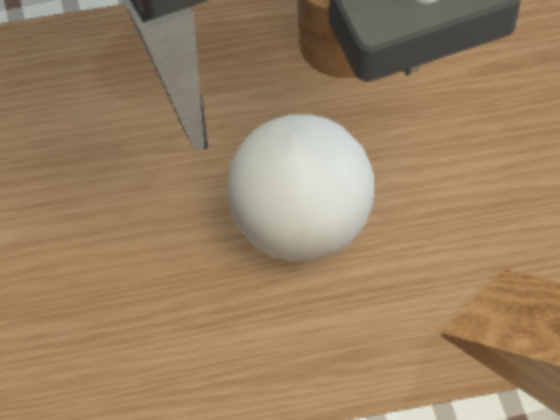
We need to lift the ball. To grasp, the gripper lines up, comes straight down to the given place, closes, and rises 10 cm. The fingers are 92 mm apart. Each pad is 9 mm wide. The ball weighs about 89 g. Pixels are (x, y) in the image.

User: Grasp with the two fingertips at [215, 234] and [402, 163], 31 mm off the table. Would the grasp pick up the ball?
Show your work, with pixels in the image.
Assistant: Way in: clear.
The fingers overlap it by 35 mm from their tips.
Width at the pads: 65 mm
Once gripped, the pads press on it about 10° from head-on.
Weight: about 89 g
Center of mass: [300, 187], 6 mm horizontally from the middle of where it's gripped
The pads can hold that.
Answer: Yes.
